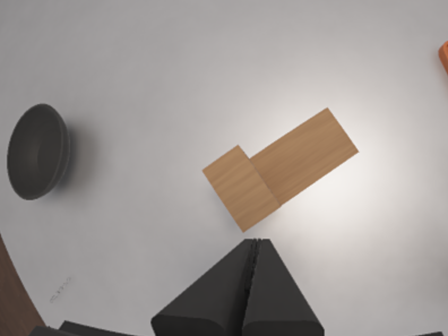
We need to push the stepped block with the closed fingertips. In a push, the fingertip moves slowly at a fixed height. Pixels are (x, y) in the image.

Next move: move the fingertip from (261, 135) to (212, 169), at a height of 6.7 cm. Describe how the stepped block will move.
It slides, and turns counterclockwise by about 40° (seen from above).
